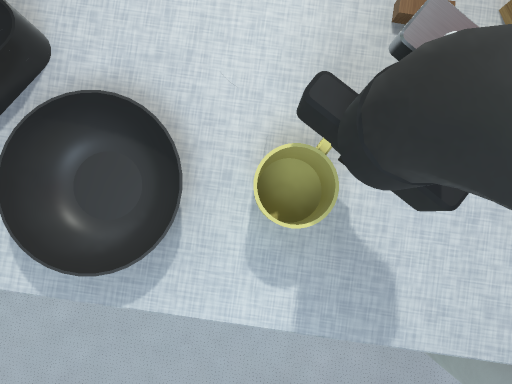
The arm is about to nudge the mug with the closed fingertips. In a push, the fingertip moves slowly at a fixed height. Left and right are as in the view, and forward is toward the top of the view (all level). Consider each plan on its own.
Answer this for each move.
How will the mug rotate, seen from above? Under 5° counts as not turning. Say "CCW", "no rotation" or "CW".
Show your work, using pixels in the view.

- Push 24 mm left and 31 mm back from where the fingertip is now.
Center of mass: (295, 184)
Path: (351, 160) to (326, 190)
Looking along the push, its line passes 28 mm left of the center of mass.
Pushing on the left turns it clockwise.
Answer: CW

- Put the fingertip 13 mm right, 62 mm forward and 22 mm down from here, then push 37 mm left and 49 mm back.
Center of mass: (295, 184)
Path: (357, 104) to (323, 150)
Looking along the push, its line passes 3 mm left of the center of mass.
That leaves almost no lever to turn it.
Answer: no rotation
